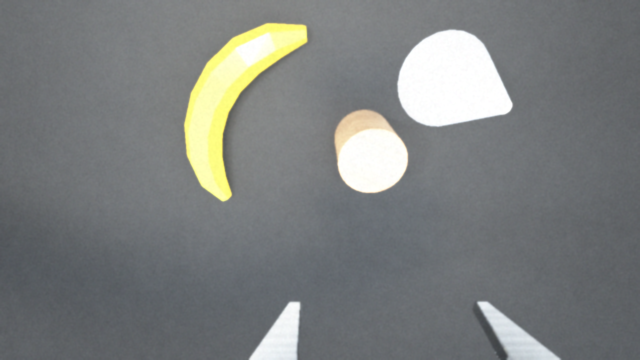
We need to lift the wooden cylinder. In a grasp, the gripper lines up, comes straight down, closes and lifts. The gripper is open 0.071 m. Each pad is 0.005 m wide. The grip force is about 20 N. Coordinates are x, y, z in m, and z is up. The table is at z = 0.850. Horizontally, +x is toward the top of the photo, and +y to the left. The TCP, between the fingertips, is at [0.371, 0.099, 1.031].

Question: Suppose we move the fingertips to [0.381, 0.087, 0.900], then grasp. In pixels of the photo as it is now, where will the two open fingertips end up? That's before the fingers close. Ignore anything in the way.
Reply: [324, 159] and [415, 159]

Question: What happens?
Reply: It's held firmly, and lifts cleanly.
